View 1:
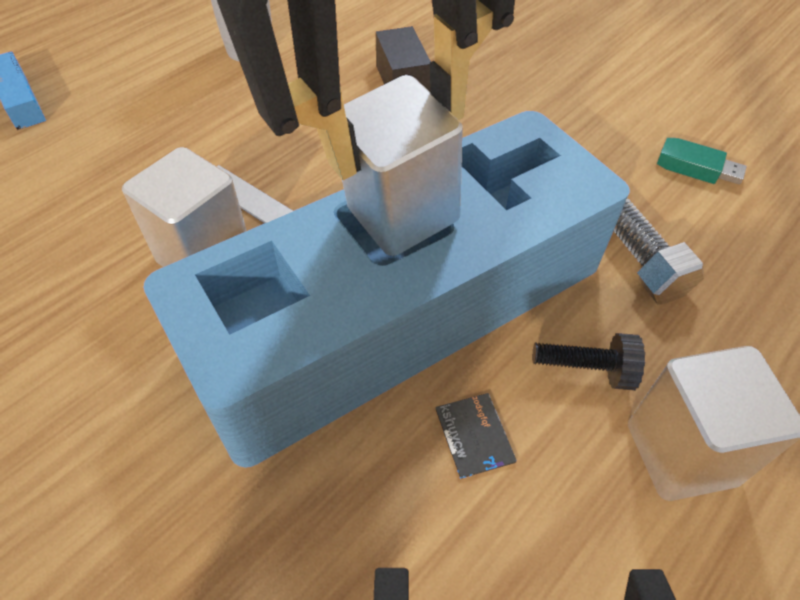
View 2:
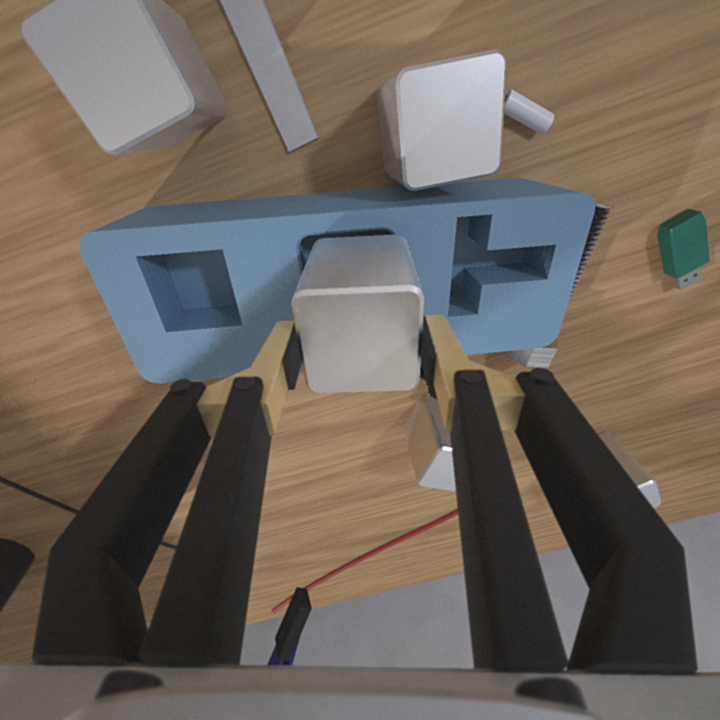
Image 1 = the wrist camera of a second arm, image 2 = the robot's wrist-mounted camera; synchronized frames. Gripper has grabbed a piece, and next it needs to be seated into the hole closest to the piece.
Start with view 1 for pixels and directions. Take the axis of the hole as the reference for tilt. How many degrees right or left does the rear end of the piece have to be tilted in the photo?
4° right.
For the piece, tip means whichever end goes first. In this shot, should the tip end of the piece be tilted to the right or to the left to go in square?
It should be tilted to the left.
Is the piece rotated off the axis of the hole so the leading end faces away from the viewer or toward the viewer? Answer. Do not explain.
away
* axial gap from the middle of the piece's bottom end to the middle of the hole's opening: 0.0023 m
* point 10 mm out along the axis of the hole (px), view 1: [393, 202]
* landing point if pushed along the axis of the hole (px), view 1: [403, 214]
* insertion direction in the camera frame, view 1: [-0.01, 0.59, 0.81]
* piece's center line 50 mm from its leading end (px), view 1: [394, 118]
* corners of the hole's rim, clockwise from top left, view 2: [297, 236], [394, 228], [394, 316], [309, 324]
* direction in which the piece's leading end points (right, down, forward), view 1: [0.07, 0.52, 0.85]
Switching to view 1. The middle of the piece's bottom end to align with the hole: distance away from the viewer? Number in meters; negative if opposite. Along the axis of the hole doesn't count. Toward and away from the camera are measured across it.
-0.0025
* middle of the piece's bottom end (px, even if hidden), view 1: [403, 211]
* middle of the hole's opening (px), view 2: [349, 279]
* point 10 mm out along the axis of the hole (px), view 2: [351, 288]
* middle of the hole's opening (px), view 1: [393, 219]
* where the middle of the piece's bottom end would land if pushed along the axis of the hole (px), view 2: [361, 279]
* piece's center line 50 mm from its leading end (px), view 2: [359, 347]
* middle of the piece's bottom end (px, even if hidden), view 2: [361, 281]
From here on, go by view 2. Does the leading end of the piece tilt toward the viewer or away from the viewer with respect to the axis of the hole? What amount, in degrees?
0°
